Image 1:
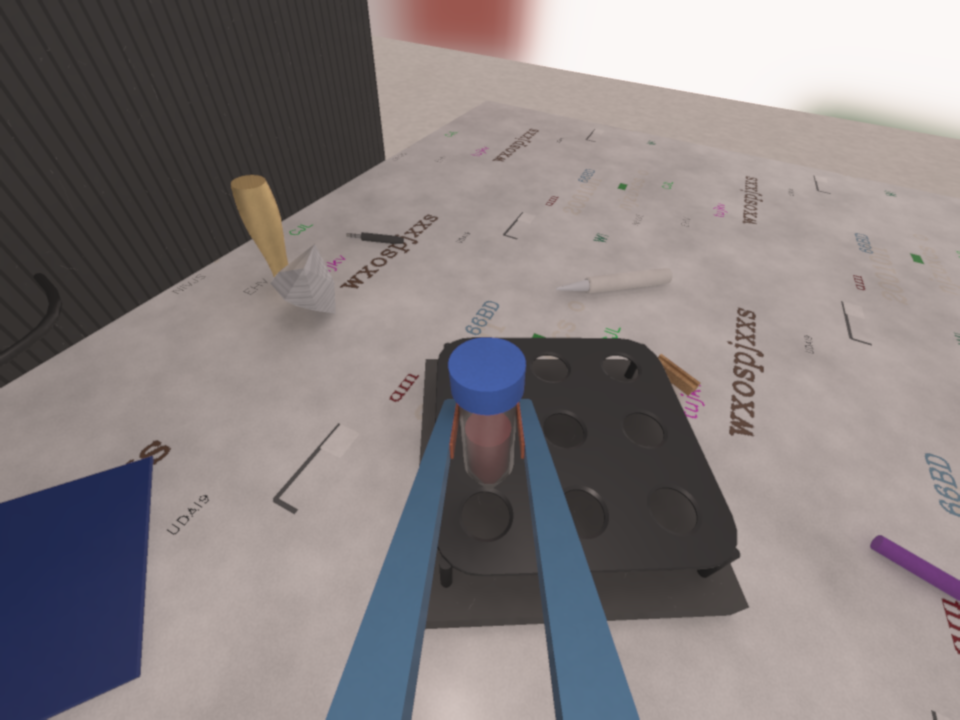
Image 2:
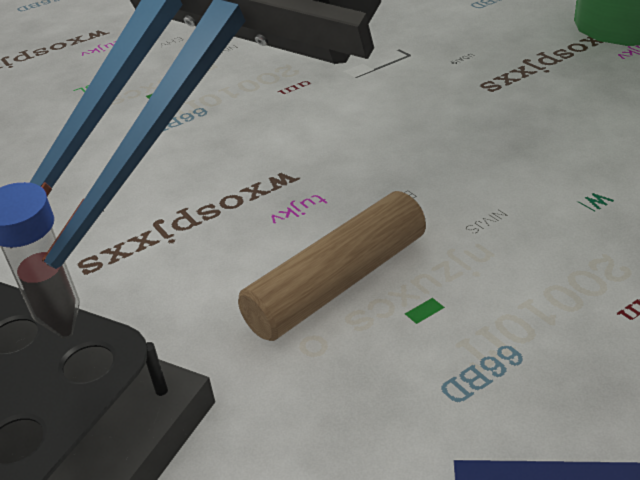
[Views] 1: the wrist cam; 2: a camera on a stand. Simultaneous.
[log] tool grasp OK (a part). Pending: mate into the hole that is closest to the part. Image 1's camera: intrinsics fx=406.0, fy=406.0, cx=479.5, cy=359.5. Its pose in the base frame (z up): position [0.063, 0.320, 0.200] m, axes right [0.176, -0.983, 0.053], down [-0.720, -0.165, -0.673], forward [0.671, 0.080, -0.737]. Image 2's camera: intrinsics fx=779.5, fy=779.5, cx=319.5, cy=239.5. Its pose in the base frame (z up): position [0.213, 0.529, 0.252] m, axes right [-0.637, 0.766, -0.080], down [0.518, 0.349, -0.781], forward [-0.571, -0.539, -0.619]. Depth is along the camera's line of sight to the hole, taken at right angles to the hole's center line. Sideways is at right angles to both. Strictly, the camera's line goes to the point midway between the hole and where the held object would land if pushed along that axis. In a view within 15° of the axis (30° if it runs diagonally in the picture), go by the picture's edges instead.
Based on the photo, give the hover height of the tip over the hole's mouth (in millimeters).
18 mm
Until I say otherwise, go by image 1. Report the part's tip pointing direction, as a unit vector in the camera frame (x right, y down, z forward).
[0.03, 0.72, 0.70]
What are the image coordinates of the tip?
(489, 484)
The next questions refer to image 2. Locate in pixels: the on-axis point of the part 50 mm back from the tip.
(24, 231)
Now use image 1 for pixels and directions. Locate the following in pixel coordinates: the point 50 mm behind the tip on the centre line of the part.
(487, 393)
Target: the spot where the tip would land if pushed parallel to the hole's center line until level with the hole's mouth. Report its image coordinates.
(486, 504)
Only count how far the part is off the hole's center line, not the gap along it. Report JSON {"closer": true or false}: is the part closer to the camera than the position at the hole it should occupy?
{"closer": false}
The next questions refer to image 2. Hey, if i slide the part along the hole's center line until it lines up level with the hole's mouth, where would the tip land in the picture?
(80, 368)
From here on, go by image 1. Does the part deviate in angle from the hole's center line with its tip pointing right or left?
right
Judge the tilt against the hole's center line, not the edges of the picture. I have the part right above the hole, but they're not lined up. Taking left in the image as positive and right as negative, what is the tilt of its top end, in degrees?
5°
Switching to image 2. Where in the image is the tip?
(66, 334)
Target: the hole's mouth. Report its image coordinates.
(87, 361)
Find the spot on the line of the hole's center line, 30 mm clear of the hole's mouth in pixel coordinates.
(64, 303)
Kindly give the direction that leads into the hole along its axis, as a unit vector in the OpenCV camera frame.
[0.08, 0.78, 0.62]
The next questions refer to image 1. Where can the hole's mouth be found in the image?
(485, 513)
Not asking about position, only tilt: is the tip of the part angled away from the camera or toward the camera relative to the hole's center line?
toward
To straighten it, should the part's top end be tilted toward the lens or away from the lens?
Toward the lens, 3 degrees.
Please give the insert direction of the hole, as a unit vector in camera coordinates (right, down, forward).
[-0.05, 0.67, 0.74]
